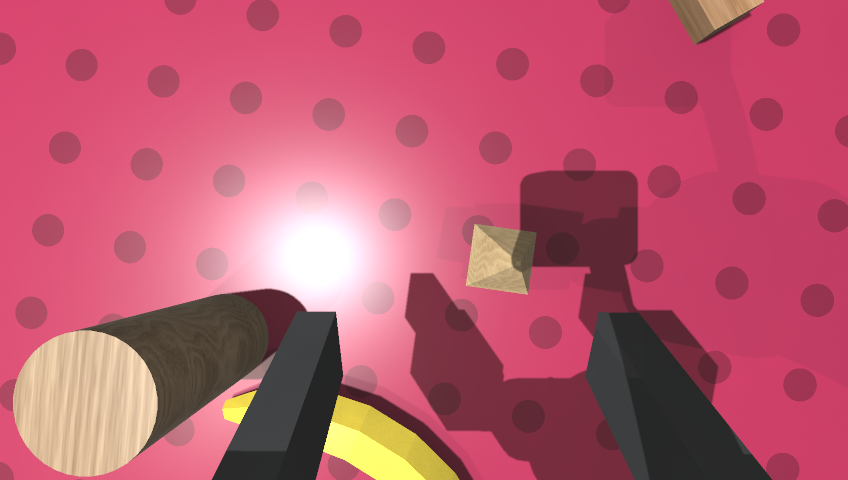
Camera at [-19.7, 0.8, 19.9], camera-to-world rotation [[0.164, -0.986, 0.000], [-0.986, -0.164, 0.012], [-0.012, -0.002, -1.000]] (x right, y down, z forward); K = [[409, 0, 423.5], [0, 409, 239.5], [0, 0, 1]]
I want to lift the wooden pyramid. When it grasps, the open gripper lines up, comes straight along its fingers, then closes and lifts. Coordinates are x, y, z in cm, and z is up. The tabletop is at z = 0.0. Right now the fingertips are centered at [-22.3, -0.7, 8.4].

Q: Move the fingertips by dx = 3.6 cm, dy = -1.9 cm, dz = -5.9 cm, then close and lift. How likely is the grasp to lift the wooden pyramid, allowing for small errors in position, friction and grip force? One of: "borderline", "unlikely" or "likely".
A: likely
